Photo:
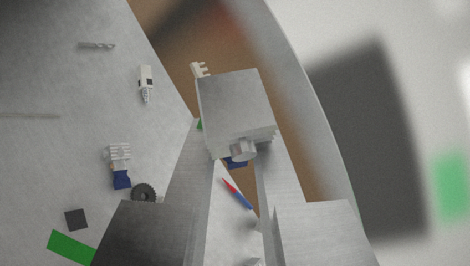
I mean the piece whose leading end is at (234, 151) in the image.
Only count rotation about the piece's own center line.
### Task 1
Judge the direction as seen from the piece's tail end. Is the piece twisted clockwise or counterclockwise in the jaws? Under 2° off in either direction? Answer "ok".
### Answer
counterclockwise
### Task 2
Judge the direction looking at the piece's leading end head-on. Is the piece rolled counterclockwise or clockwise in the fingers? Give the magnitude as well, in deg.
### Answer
clockwise, 13°
